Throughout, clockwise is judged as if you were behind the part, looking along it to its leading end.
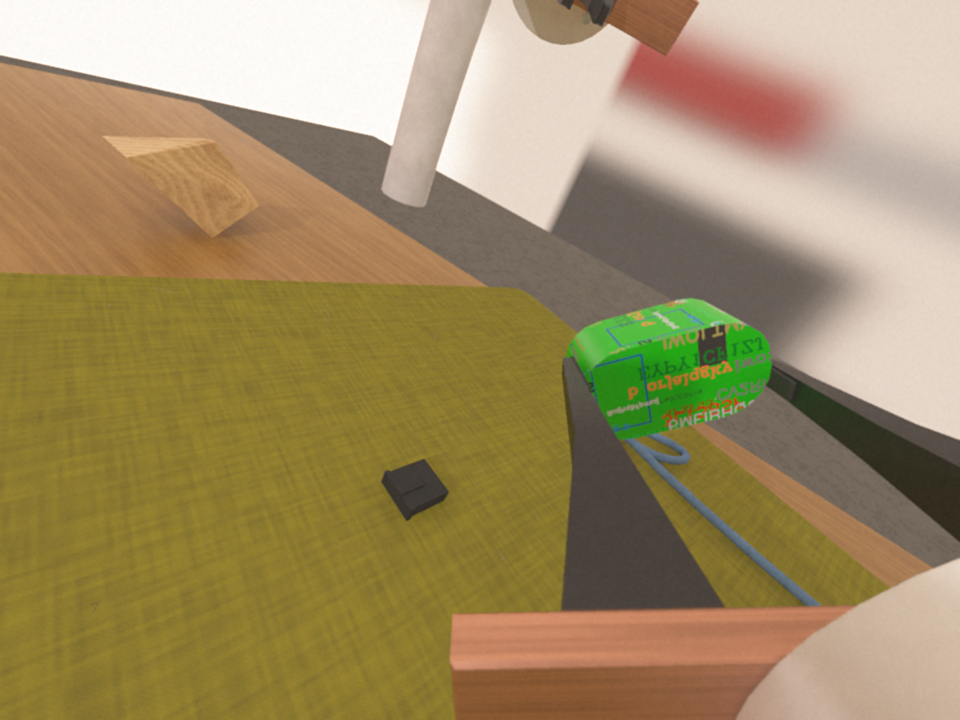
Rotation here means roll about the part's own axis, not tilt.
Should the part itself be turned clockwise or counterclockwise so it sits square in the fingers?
clockwise
